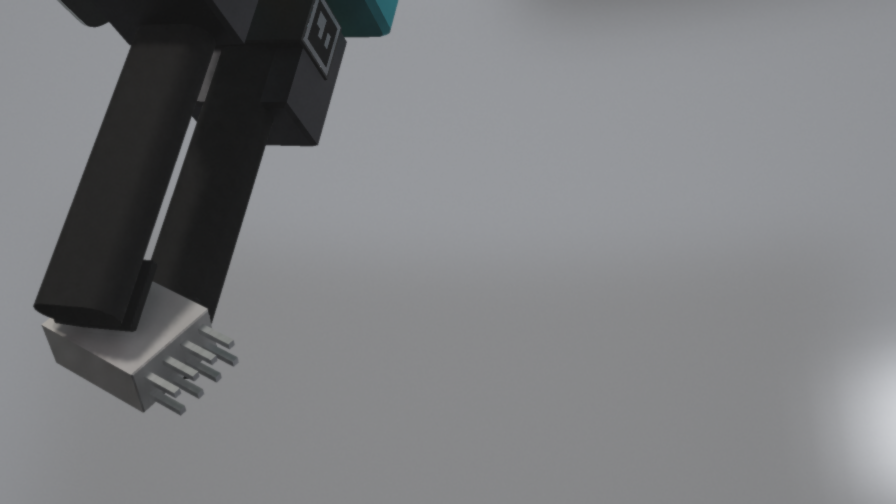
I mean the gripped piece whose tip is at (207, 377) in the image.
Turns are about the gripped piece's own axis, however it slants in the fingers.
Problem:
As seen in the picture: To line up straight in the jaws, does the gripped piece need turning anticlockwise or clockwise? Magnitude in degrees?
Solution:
anticlockwise, 26°
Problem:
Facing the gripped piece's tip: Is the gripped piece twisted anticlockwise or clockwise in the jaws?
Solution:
clockwise
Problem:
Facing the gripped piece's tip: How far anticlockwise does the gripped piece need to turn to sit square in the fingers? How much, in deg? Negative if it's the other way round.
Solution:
+26
